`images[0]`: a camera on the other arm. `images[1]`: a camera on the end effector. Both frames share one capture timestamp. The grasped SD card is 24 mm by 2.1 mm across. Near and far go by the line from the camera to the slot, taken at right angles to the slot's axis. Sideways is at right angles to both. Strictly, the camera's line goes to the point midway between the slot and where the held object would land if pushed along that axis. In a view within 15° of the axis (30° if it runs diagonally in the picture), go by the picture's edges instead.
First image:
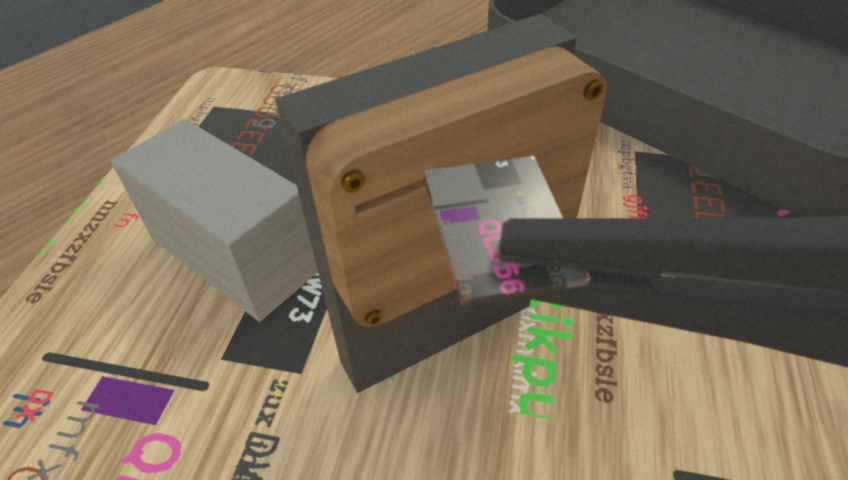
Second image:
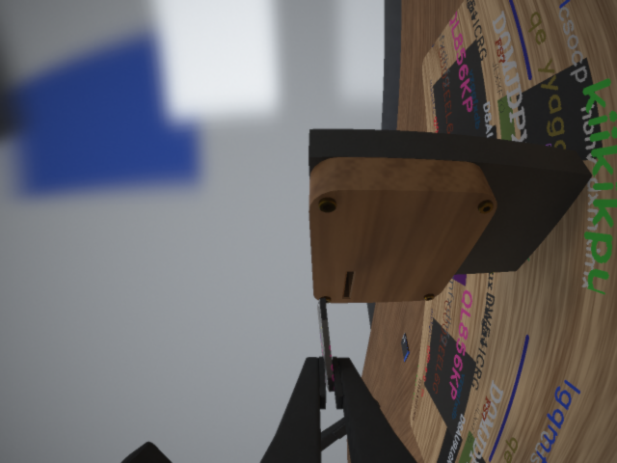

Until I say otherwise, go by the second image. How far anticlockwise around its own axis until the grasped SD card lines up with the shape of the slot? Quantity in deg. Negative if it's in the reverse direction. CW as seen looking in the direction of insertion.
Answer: 2
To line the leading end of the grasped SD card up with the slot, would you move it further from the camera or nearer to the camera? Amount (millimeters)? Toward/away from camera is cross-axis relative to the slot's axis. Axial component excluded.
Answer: 12.0 mm further
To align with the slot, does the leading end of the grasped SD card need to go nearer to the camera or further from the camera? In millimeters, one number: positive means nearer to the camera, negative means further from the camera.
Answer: -12.0
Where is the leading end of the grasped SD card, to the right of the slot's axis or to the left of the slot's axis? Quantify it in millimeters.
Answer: 11.2 mm left
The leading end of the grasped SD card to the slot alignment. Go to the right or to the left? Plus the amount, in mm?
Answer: 11.2 mm right
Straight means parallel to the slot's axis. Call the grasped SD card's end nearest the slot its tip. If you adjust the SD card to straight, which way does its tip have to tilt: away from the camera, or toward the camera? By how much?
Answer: Away from the camera, 17 degrees
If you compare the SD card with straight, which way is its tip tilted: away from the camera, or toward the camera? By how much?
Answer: Toward the camera, 17 degrees
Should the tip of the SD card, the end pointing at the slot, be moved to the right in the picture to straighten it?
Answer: Yes
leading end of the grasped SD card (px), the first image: [478, 166]
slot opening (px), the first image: [406, 192]
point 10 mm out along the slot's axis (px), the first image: [427, 218]
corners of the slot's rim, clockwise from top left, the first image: [357, 207], [451, 169], [451, 178], [358, 215]
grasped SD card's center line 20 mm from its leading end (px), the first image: [507, 240]
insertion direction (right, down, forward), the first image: [-0.49, -0.63, 0.60]
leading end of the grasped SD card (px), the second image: [320, 302]
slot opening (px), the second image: [348, 286]
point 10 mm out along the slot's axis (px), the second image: [349, 308]
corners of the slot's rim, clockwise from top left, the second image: [347, 272], [354, 272], [349, 298], [343, 298]
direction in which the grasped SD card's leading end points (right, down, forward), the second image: [-0.09, -0.94, 0.34]
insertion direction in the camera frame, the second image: [0.02, -0.80, 0.60]
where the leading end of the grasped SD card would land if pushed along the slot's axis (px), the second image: [320, 273]
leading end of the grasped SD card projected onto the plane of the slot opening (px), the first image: [448, 135]
